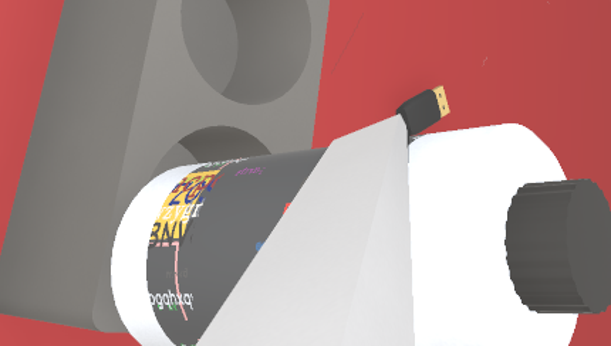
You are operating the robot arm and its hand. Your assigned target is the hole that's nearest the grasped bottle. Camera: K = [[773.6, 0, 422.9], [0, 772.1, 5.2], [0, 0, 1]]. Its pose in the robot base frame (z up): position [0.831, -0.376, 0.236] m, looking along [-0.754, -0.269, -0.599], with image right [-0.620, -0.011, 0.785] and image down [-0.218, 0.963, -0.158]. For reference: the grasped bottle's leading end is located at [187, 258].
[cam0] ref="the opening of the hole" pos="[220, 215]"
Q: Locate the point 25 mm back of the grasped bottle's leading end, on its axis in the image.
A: [255, 255]
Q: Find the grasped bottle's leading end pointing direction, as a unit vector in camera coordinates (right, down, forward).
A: [-0.82, 0.20, 0.53]
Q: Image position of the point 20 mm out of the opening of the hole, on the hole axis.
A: [268, 216]
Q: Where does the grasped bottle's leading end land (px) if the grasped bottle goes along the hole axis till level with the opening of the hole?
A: [182, 257]
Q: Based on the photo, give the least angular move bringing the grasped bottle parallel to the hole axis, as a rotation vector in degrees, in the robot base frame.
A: [-3, 4, 0]
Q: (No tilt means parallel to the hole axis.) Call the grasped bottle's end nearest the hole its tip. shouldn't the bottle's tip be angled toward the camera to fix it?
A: no
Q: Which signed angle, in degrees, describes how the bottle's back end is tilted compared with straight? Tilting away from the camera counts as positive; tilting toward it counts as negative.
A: +4°
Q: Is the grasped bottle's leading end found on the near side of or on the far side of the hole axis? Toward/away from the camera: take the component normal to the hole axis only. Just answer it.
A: near side
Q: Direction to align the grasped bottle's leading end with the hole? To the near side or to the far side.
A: far side
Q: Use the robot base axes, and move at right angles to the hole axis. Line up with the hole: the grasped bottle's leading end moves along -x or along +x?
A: -x
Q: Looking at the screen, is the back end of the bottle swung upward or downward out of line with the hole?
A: upward
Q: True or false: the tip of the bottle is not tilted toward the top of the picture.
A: True
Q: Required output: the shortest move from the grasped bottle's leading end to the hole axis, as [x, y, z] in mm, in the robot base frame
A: [-11.0, -10.8, 0.0]
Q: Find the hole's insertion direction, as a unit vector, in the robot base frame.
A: [0.00, 0.00, -1.00]
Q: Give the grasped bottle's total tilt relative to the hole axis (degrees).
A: 5
